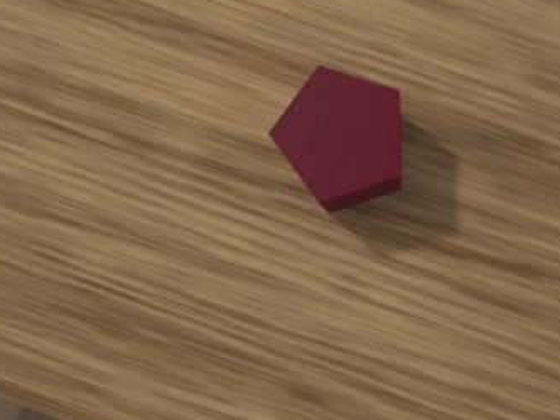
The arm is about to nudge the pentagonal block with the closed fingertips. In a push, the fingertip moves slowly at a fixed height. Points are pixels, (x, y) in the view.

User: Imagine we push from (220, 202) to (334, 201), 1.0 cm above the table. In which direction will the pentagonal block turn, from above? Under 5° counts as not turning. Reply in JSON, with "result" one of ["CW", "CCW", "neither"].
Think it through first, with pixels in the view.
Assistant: In the view, it goes mostly right.
The center of mass is at (345, 143).
The push's line passes below the center of mass.
Pushing right, below the center of mass, turns it counterclockwise.
Answer: {"result": "CCW"}
